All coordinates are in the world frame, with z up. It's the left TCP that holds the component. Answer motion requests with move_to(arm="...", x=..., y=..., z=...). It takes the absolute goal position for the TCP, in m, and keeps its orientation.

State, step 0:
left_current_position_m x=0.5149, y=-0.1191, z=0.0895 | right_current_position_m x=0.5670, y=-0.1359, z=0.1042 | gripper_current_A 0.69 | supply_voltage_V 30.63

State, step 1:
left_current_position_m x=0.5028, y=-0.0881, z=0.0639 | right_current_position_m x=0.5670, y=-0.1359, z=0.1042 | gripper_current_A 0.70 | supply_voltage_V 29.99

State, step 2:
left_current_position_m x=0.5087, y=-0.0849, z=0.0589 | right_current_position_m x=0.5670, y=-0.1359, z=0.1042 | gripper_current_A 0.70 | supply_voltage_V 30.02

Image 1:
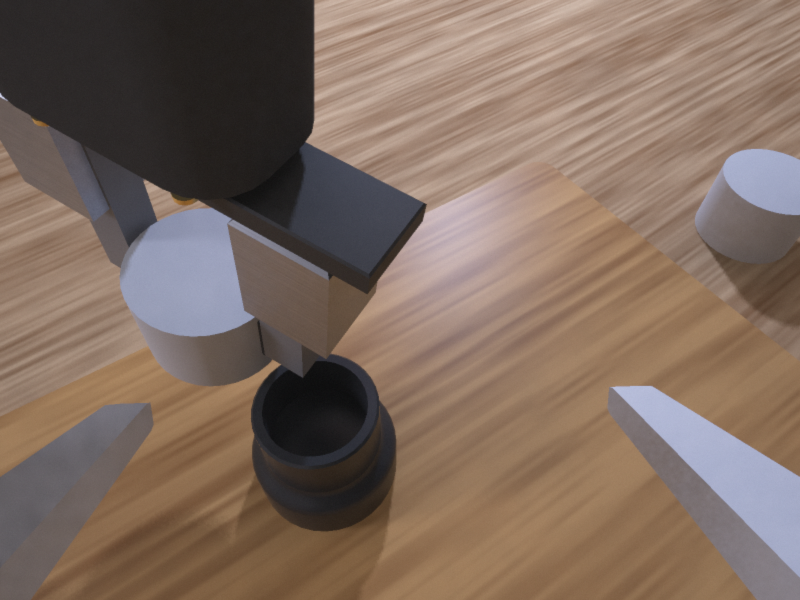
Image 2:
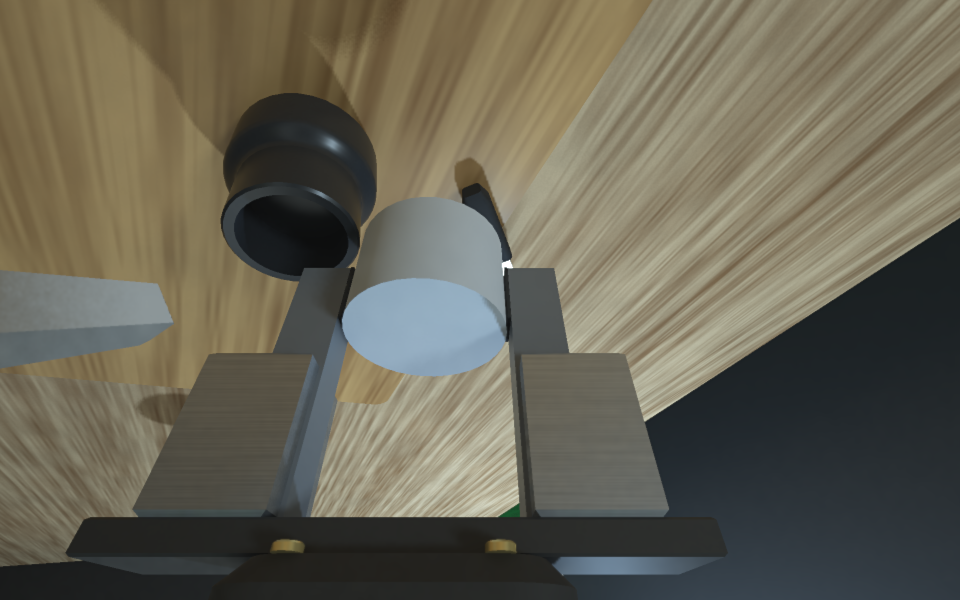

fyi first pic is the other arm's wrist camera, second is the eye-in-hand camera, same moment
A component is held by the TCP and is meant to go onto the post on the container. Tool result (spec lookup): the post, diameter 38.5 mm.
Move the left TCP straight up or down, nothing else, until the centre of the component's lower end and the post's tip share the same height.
move_to(arm="left", x=0.5087, y=-0.0849, z=0.0537)

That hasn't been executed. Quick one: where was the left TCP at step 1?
x=0.5028, y=-0.0881, z=0.0639
